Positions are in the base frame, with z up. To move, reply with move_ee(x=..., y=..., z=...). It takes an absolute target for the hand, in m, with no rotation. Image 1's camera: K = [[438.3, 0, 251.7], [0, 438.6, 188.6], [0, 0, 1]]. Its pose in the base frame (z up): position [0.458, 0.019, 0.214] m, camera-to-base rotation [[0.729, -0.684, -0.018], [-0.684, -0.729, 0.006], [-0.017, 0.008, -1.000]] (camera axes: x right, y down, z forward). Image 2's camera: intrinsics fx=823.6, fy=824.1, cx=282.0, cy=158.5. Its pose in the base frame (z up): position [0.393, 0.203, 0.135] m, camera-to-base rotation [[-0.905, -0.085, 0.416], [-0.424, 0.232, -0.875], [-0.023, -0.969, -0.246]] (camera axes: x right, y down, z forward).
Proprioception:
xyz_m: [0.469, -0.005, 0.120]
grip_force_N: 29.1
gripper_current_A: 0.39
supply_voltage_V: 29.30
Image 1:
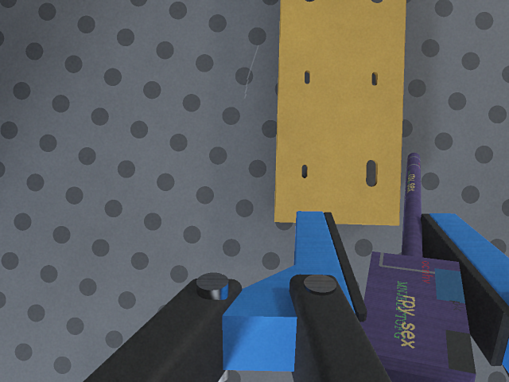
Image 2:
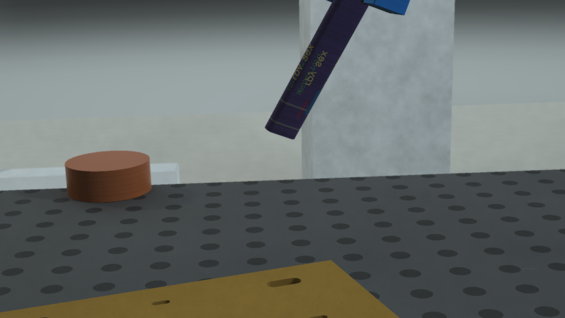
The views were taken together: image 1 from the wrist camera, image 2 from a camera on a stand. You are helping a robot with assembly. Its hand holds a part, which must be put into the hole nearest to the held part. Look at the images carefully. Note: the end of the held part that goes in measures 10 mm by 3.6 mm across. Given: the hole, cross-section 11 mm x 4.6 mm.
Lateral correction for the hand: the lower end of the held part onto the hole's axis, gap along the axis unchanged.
move_ee(x=0.469, y=-0.005, z=0.120)
